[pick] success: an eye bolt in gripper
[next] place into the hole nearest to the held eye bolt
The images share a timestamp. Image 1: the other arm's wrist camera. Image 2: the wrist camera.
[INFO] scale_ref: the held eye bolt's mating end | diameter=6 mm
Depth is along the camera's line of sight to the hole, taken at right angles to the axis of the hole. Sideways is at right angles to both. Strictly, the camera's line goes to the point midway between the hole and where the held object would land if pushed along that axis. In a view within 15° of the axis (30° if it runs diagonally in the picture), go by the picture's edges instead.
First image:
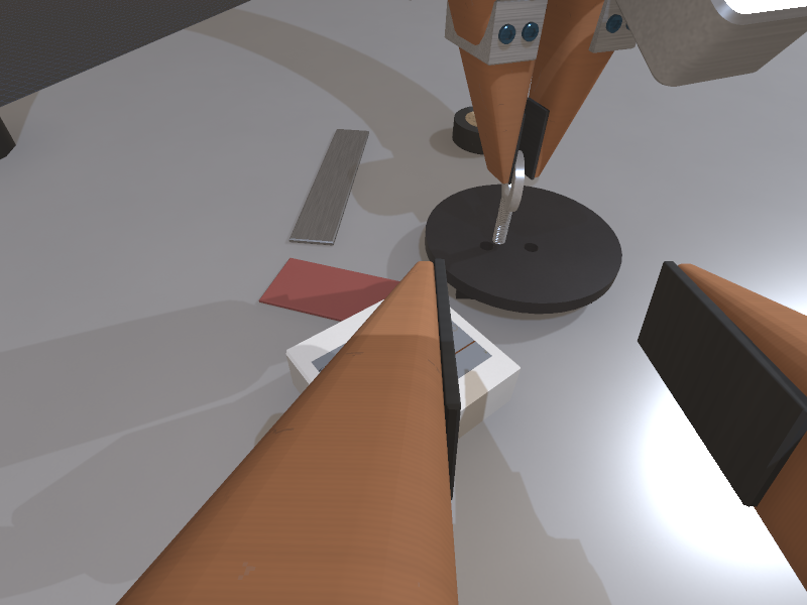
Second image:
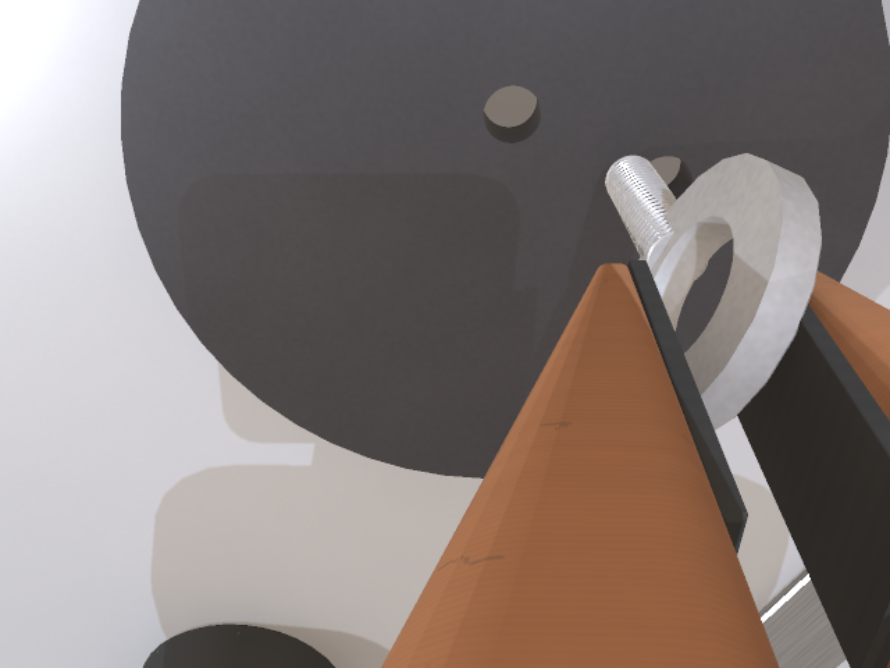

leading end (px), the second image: (630, 178)
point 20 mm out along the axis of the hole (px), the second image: (706, 255)
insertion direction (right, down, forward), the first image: [-0.03, 0.71, 0.71]
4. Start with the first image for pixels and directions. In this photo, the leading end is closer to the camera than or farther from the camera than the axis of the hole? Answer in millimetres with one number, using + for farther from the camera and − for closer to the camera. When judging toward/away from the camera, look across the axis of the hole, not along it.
2
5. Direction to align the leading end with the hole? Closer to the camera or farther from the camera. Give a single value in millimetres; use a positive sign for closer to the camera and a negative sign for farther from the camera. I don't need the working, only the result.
2
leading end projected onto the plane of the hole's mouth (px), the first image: (497, 245)
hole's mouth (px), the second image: (664, 183)
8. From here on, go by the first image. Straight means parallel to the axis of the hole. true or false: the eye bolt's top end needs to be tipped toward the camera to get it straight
false
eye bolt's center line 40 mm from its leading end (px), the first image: (516, 162)
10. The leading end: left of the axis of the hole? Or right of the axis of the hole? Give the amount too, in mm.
right, 5 mm
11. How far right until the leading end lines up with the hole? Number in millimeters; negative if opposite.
-5
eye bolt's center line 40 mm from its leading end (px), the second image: (732, 350)
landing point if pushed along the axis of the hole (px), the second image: (625, 169)
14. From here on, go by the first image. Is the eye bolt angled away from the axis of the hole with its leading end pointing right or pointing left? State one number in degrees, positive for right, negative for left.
-1
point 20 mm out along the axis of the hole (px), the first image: (493, 209)
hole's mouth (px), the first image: (486, 245)
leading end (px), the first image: (498, 240)
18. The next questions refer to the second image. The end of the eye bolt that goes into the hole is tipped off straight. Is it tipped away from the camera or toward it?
away
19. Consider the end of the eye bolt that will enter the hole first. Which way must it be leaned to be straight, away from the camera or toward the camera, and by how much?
Toward the camera, 2°
